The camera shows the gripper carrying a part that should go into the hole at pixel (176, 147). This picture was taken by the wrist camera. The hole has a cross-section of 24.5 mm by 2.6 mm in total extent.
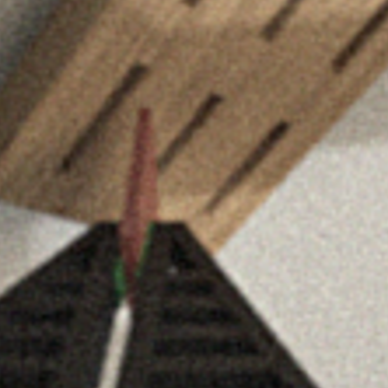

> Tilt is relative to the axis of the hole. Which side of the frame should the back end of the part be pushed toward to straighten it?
Right

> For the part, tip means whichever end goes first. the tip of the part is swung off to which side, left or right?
right

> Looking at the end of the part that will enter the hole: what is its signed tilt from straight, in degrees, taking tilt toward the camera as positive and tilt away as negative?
-13°

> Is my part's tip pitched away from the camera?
Yes.

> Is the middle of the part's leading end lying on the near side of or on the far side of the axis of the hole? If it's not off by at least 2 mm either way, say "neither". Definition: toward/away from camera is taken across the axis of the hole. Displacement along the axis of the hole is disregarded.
near side

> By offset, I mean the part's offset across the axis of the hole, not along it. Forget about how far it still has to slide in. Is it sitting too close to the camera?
Yes

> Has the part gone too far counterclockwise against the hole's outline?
Yes

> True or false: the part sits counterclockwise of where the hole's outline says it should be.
True.

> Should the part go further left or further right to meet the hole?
right

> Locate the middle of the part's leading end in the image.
[150, 169]

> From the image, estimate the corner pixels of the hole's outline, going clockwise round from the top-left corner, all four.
[211, 93], [224, 98], [143, 197], [131, 193]

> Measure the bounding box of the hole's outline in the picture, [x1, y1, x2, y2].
[131, 93, 224, 197]

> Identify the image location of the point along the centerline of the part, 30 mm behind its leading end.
[134, 293]

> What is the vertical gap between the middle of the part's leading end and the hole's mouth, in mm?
6.1 mm
